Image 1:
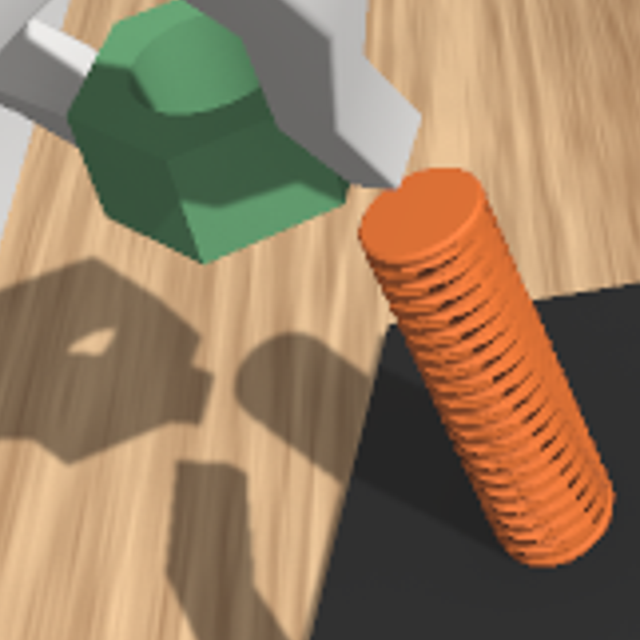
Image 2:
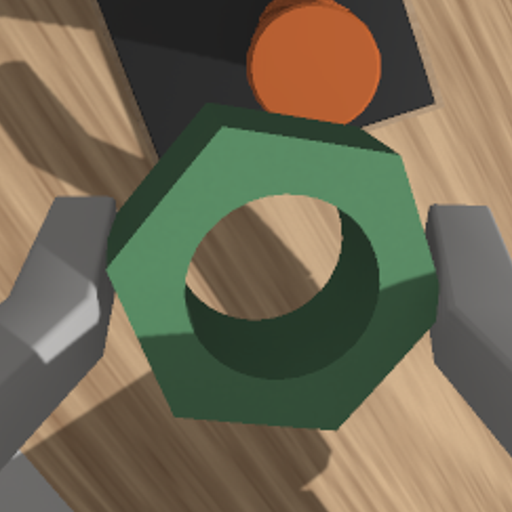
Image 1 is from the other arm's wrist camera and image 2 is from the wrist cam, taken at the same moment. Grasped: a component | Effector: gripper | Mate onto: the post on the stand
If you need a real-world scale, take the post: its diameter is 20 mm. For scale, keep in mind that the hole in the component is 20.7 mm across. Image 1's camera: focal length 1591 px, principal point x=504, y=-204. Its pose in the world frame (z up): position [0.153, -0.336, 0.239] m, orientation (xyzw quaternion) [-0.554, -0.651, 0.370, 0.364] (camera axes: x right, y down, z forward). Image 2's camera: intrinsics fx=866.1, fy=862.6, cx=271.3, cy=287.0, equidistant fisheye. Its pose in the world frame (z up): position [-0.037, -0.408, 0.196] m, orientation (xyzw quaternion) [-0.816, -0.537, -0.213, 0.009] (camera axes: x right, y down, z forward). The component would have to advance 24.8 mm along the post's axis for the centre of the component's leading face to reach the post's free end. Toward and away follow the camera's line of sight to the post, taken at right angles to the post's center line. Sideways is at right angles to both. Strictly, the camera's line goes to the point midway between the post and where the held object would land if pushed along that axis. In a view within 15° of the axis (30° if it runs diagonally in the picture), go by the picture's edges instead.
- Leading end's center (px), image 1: x=242, y=161
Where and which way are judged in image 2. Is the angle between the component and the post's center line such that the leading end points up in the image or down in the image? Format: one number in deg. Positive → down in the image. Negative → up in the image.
0
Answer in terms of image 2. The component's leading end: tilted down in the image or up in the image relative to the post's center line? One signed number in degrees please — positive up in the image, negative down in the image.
0
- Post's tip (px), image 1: x=419, y=210
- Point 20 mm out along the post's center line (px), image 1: x=369, y=100
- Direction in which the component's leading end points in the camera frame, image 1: [0.17, 0.86, 0.47]
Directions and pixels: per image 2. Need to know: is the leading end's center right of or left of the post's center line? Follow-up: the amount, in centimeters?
0.75 cm left
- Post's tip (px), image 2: x=314, y=68
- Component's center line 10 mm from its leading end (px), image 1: x=223, y=102
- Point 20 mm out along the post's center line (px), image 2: x=321, y=86
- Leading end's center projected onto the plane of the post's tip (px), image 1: x=312, y=300
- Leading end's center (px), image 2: x=259, y=241
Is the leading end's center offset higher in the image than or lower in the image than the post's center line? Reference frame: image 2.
Lower
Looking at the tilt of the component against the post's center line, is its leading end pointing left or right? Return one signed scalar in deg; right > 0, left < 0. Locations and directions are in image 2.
-10
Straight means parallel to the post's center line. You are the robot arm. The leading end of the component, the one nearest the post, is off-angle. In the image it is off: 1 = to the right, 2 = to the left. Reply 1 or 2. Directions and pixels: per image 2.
2
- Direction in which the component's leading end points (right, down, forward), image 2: [-0.16, -0.35, 0.92]
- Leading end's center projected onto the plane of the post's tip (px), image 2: x=262, y=190
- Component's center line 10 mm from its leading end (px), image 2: x=273, y=268
